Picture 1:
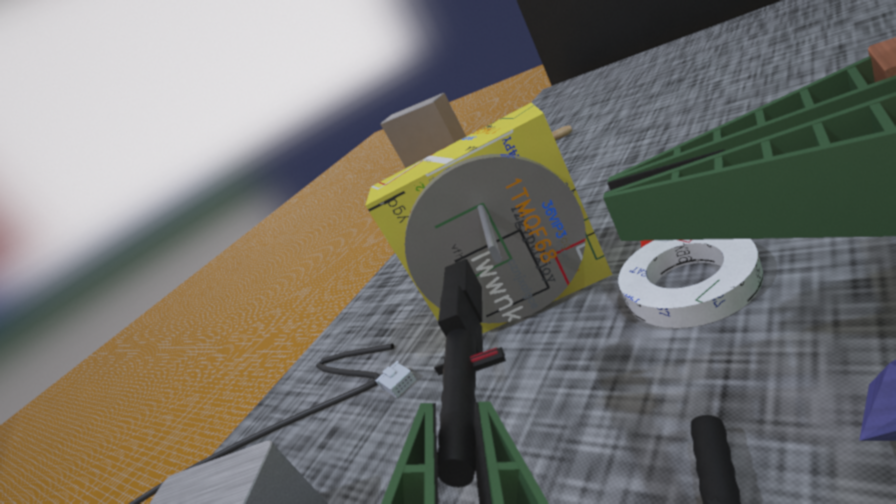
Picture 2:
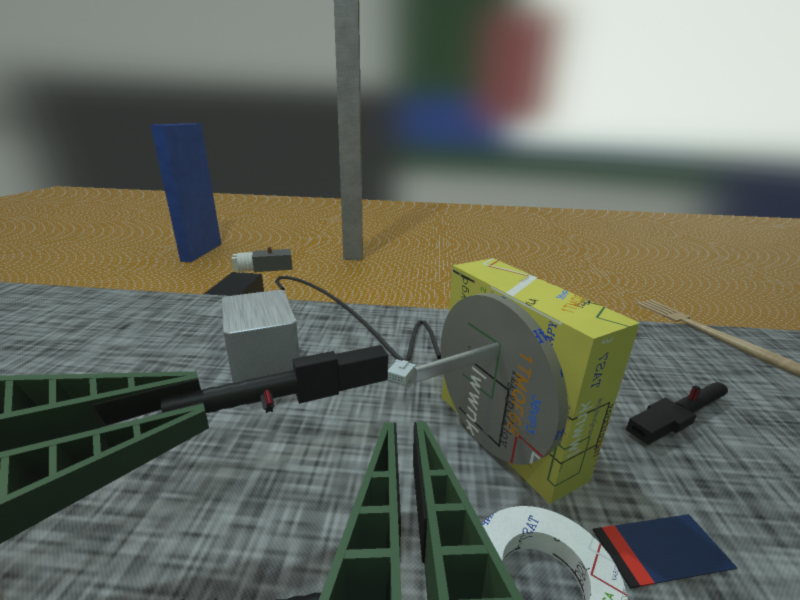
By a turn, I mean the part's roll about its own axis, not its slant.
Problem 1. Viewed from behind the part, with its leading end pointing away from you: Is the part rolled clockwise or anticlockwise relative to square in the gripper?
Anticlockwise

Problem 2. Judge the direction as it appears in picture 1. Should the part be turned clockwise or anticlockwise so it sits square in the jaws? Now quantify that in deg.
26 degrees clockwise

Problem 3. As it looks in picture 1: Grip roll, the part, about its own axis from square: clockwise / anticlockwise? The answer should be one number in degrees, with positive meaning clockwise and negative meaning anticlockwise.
-26

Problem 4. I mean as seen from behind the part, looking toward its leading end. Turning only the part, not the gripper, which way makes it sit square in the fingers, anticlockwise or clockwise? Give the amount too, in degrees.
26 degrees clockwise
